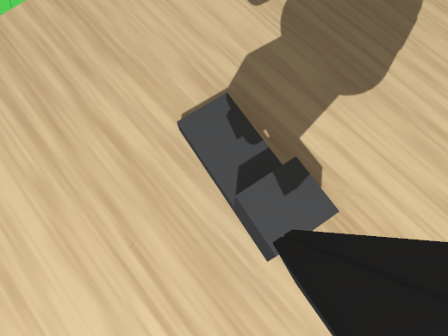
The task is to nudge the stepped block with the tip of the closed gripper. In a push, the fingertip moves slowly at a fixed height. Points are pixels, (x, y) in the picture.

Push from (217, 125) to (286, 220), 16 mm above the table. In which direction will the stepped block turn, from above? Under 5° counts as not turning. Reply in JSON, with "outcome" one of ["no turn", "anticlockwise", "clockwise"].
{"outcome": "no turn"}
